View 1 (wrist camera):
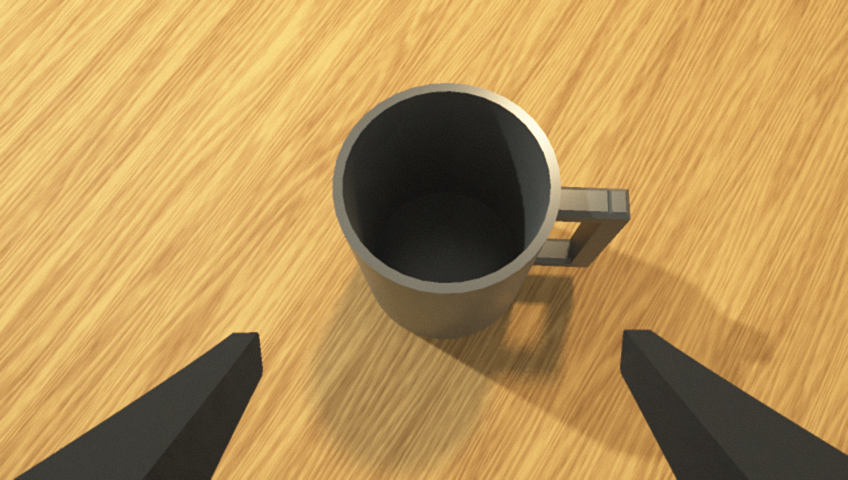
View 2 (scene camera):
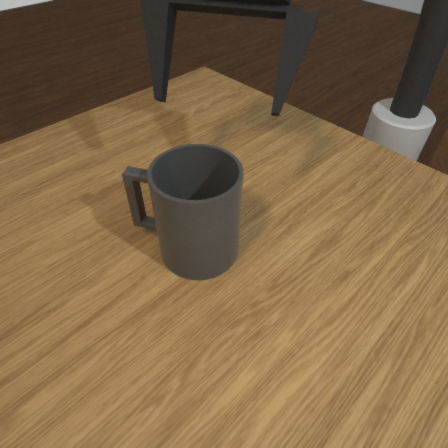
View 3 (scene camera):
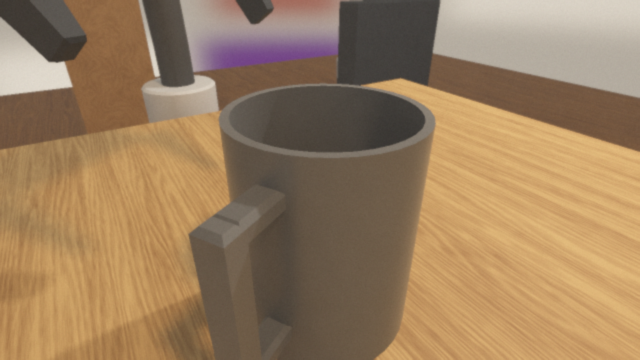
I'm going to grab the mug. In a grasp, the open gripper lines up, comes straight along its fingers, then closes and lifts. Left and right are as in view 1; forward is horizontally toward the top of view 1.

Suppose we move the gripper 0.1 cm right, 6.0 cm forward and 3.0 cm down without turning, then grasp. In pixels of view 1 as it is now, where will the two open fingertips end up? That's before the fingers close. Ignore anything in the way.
(302, 193) and (582, 189)

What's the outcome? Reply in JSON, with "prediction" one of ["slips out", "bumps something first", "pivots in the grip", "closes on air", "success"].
{"prediction": "success"}
